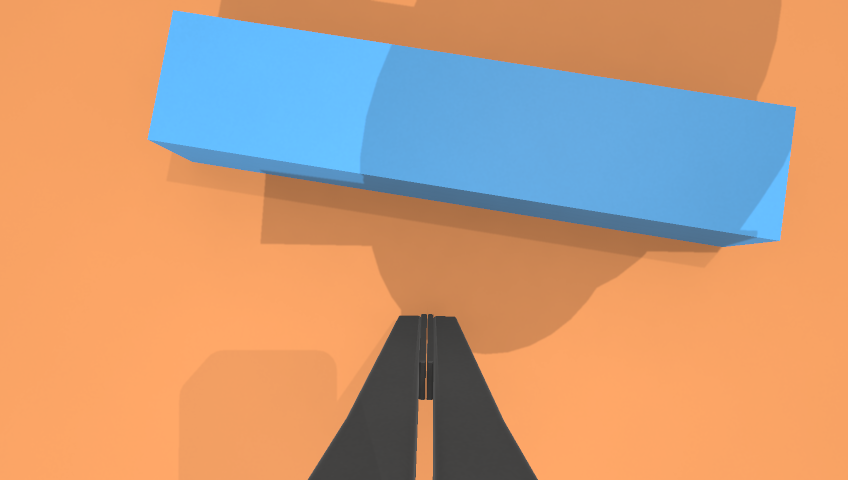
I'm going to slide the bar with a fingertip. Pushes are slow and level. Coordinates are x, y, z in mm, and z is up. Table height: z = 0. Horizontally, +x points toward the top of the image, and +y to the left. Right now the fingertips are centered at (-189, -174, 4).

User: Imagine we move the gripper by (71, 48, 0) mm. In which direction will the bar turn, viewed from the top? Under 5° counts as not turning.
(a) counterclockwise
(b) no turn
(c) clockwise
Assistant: c

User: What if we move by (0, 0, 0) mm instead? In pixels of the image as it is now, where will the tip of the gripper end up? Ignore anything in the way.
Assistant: (426, 331)

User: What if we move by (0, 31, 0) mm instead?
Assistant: (304, 330)
